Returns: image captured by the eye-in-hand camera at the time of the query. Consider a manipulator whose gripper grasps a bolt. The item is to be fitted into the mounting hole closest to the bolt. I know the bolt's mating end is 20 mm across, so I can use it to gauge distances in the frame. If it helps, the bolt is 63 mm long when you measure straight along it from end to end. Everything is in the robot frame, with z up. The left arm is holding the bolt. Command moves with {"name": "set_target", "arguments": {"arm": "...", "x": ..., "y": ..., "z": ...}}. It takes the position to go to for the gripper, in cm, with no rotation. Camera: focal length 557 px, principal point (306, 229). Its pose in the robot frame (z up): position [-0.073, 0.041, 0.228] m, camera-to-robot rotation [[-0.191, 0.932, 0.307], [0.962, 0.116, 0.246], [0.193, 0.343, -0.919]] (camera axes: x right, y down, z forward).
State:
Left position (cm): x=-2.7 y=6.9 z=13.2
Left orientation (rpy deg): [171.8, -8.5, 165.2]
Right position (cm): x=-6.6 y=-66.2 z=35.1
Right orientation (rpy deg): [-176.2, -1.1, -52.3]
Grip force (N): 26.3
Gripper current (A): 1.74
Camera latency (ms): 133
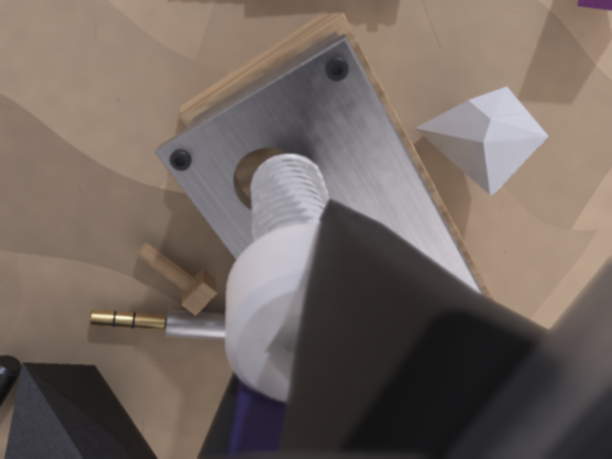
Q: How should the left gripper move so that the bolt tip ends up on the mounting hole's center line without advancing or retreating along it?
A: {"name": "set_target", "arguments": {"arm": "left", "x": -2.3, "y": 6.4, "z": 13.0}}
